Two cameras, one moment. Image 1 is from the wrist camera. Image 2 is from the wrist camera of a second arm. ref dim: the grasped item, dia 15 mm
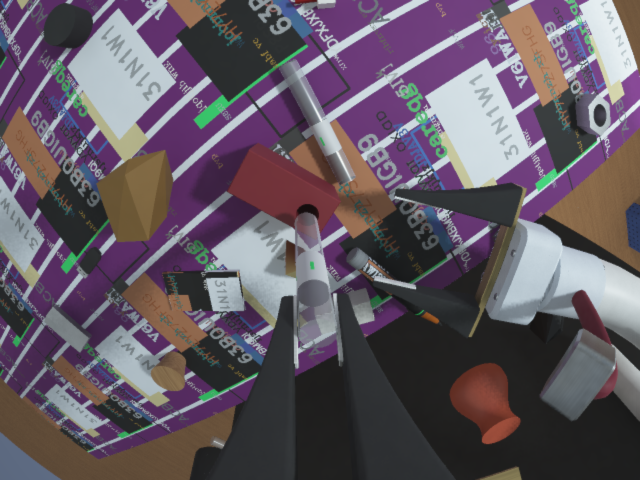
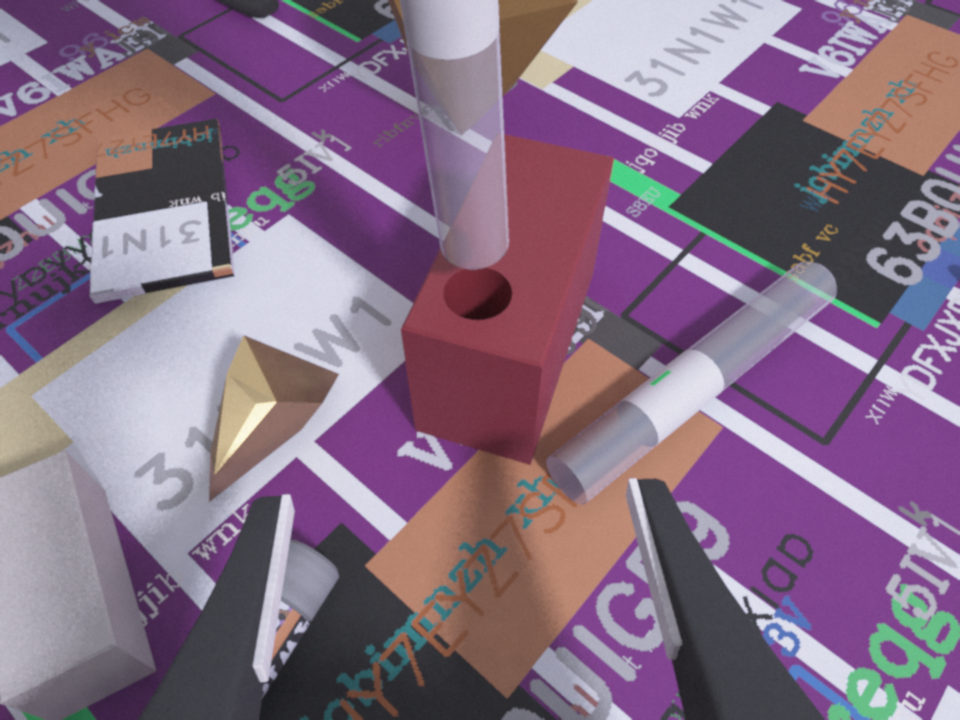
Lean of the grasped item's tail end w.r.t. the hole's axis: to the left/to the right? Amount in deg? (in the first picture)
Right, 1°
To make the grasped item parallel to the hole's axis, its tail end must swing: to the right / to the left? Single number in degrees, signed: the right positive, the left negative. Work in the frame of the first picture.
-1
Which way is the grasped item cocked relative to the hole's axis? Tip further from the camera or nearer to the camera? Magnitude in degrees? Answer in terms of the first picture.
Nearer, 4°
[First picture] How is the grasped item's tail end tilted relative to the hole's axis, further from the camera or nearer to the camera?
Further
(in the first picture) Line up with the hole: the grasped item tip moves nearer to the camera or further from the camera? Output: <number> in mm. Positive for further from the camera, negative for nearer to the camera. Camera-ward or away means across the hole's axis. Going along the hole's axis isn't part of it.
-0.3
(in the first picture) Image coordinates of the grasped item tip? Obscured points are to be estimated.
(306, 222)
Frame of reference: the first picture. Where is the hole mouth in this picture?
(307, 215)
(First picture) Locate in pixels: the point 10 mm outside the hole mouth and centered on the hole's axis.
(307, 219)
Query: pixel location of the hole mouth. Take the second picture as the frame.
(477, 292)
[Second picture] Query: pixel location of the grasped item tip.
(474, 245)
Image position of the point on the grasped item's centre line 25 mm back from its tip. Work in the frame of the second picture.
(465, 159)
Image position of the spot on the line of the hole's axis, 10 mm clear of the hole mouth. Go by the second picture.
(477, 264)
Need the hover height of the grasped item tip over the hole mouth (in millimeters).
15.0 mm
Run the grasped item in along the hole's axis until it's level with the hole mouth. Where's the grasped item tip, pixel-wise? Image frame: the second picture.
(475, 289)
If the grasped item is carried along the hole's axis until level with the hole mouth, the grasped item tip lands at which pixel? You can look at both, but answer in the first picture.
(305, 215)
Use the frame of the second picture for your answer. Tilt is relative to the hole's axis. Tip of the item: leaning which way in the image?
Right
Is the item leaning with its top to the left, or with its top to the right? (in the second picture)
Top to the left
